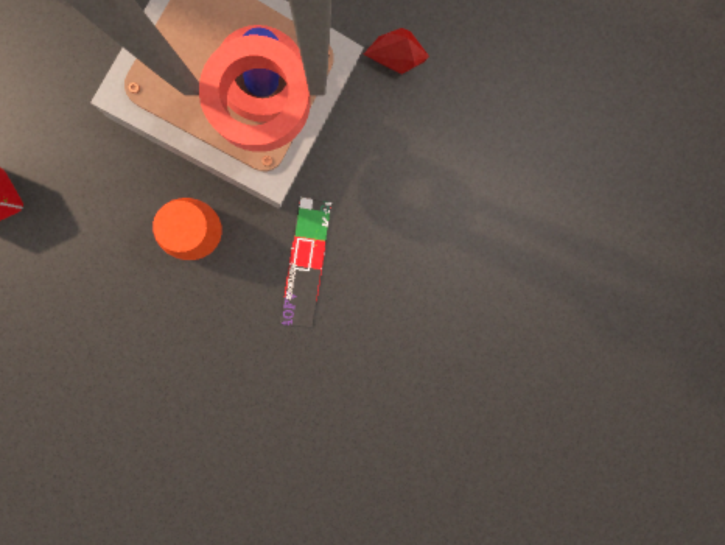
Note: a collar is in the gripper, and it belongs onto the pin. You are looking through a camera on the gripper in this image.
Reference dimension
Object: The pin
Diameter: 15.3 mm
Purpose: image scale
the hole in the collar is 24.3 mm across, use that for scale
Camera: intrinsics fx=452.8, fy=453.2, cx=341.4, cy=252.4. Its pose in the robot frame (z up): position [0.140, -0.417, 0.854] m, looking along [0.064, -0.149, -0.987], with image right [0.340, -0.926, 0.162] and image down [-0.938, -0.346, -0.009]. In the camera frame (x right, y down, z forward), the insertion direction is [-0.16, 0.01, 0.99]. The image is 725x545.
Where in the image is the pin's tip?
[260, 47]
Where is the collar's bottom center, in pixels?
[259, 100]
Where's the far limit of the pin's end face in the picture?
[259, 27]
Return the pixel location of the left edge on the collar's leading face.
[208, 103]
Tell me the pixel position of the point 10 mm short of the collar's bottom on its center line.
[254, 91]
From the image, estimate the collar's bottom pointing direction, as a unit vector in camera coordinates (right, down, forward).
[0.00, 0.00, 1.00]
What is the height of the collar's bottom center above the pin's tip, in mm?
3.2
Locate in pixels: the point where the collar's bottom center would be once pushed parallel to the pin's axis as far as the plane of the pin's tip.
[259, 103]
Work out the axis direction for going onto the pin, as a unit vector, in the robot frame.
[0.00, 0.00, -1.00]
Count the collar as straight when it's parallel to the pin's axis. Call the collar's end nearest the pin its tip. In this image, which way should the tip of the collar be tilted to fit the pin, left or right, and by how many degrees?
Left, 9 degrees
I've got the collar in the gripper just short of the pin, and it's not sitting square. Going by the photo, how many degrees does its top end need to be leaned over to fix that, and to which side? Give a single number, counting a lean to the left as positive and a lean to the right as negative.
-9°
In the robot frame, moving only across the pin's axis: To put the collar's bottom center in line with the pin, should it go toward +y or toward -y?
+y
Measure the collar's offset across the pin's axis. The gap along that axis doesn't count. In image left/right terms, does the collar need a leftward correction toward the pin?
No
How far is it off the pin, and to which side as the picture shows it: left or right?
1.1 mm to the left
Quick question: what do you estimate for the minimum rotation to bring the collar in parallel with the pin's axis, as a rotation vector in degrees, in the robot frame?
[9, 4, 0]
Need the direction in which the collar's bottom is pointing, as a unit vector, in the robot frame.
[0.06, -0.15, -0.99]
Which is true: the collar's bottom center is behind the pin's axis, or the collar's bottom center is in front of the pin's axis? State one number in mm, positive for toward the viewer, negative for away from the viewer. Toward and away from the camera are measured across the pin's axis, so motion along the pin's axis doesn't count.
21.3
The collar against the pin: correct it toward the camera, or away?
away
